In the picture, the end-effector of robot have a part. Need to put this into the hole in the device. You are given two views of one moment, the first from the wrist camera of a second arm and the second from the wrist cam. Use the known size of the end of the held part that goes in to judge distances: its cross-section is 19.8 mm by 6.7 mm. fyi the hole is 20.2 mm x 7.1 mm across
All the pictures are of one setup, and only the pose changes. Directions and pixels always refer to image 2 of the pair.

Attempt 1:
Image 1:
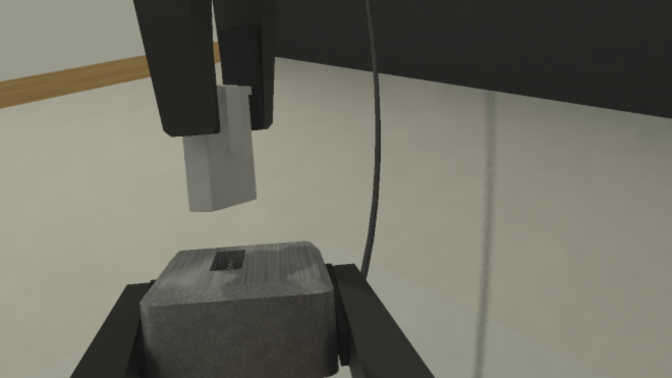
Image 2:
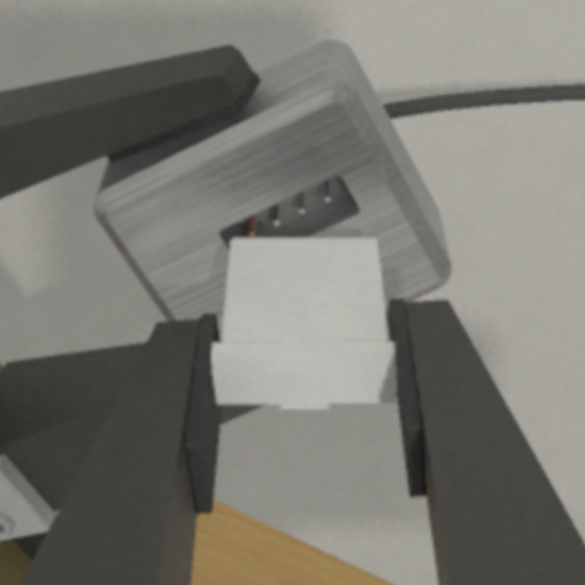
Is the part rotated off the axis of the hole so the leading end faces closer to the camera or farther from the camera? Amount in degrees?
farther, 0.3°

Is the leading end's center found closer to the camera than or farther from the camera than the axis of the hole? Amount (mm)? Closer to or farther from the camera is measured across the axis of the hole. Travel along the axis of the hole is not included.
closer, 1.2 mm
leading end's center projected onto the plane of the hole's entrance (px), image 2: (304, 215)
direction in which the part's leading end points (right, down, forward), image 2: [-0.03, -0.44, 0.90]

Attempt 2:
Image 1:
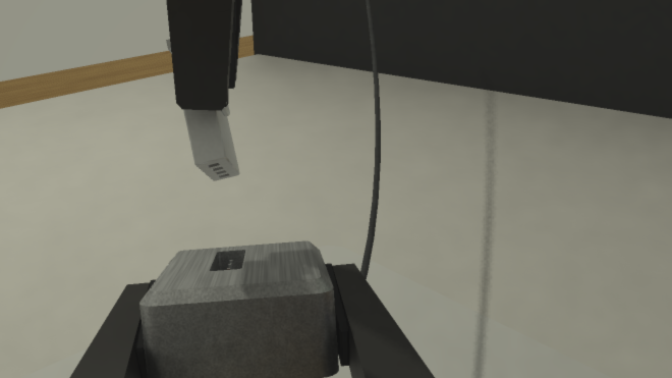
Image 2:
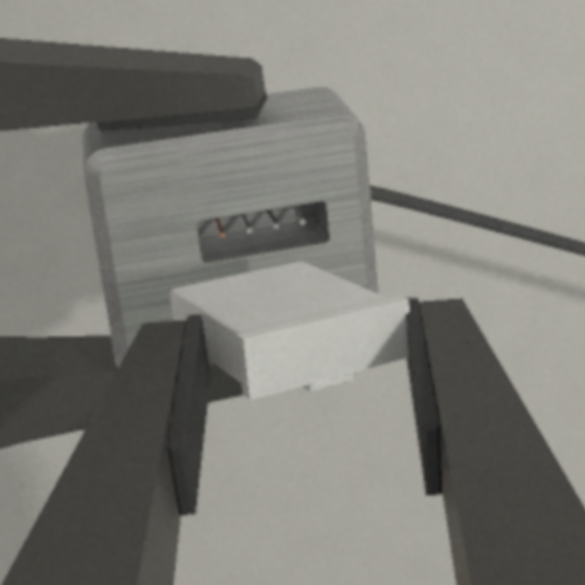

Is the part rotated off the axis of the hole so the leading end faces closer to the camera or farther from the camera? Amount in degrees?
farther, 5.2°
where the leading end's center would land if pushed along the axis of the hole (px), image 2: (221, 240)
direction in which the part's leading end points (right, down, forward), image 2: [-0.46, -0.12, 0.88]

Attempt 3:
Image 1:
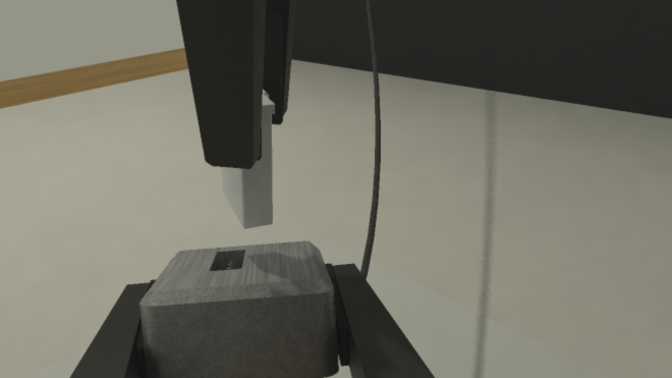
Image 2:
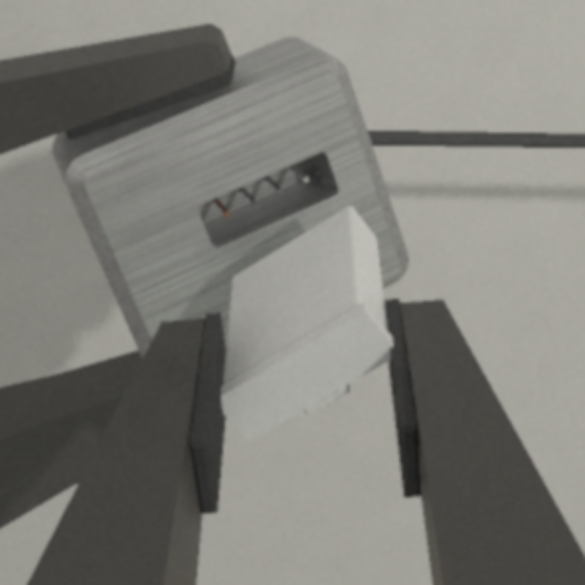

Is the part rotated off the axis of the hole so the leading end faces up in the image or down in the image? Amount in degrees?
up, 9.6°

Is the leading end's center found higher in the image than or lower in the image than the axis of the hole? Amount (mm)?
lower, 4.9 mm
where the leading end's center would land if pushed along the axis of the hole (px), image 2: (279, 231)
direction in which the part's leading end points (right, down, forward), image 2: [-0.03, -0.44, 0.90]

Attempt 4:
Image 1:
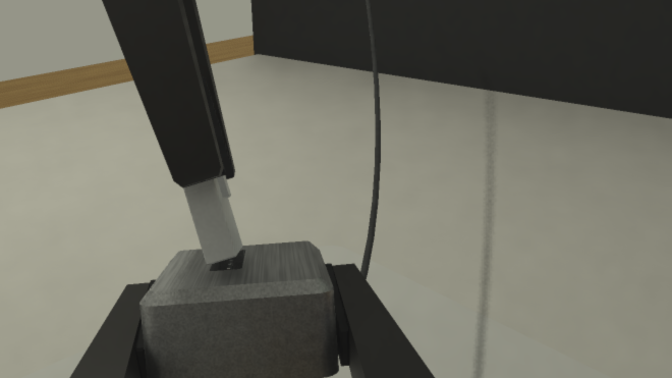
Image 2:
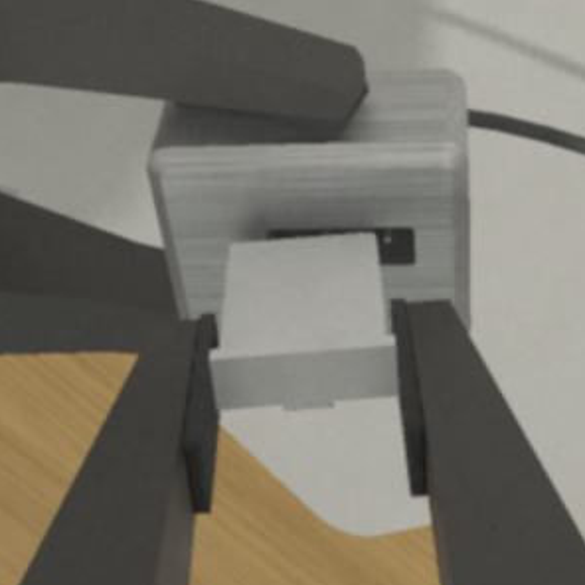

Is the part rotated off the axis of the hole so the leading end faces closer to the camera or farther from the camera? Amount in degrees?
farther, 13.4°

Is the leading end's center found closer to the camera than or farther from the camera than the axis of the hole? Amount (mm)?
farther, 0.8 mm
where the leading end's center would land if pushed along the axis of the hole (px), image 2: (305, 248)
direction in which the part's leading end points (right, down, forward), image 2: [-0.03, -0.44, 0.90]

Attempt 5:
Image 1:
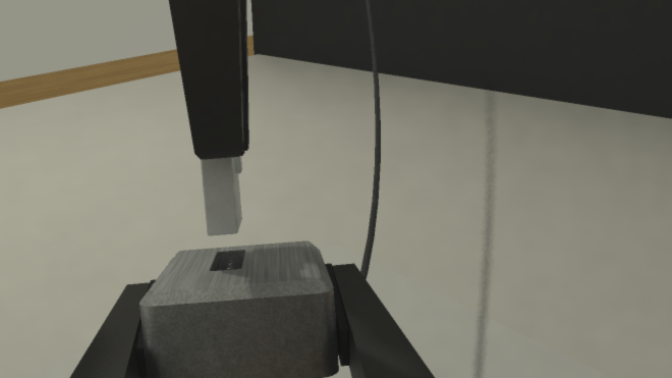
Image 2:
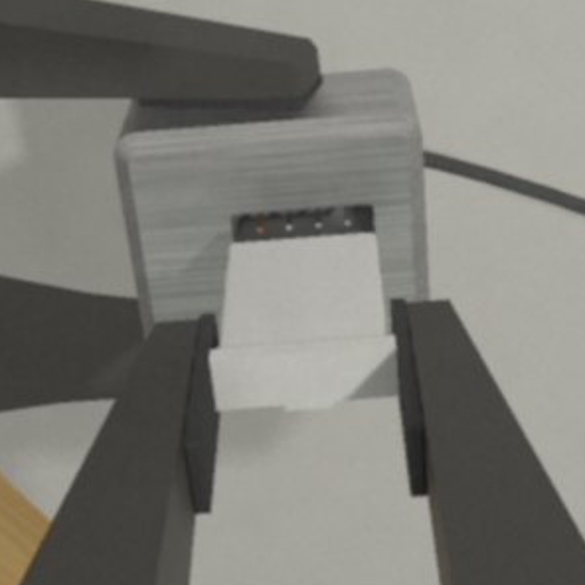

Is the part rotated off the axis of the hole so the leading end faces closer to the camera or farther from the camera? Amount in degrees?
0.0°

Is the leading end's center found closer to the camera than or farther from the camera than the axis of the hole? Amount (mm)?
0.0 mm
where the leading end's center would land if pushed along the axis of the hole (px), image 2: (303, 231)
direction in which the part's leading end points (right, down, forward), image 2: [-0.03, -0.44, 0.90]
